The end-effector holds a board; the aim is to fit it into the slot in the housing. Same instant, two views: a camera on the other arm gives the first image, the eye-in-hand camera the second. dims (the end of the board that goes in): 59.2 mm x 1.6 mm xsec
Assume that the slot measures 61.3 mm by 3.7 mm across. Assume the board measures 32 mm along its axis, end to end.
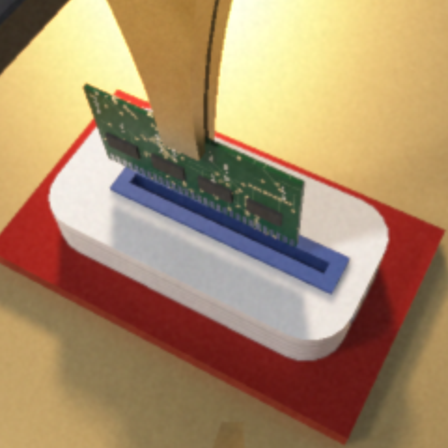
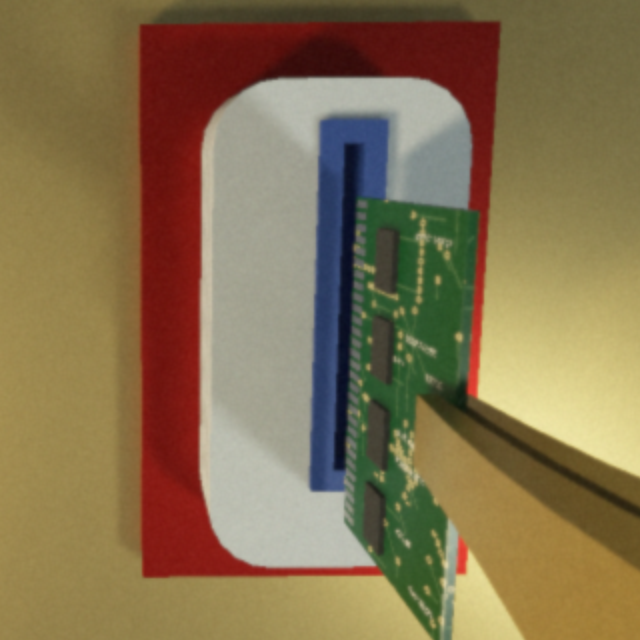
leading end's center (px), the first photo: (200, 199)
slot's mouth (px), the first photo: (226, 221)
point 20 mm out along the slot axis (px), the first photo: (224, 180)
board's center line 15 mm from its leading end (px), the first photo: (195, 170)
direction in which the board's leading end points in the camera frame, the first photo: [0.04, 0.41, 0.91]
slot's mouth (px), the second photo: (348, 312)
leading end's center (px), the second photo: (354, 363)
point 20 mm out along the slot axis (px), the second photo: (394, 343)
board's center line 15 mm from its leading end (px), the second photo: (395, 393)
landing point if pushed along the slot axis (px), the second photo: (345, 356)
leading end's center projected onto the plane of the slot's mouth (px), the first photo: (200, 208)
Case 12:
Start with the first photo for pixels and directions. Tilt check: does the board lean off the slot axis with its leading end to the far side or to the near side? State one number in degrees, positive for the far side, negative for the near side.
4
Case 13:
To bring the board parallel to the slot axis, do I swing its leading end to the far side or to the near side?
near side
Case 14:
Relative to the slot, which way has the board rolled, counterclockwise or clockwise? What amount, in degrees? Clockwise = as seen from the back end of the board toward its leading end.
1° clockwise
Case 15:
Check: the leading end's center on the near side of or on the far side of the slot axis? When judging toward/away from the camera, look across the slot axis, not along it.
far side
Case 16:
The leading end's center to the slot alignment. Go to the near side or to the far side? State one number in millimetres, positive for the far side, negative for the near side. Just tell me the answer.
-5
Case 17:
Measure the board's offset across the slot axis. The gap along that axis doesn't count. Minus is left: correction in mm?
7 mm
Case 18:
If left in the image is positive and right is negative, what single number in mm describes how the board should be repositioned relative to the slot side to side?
-7 mm
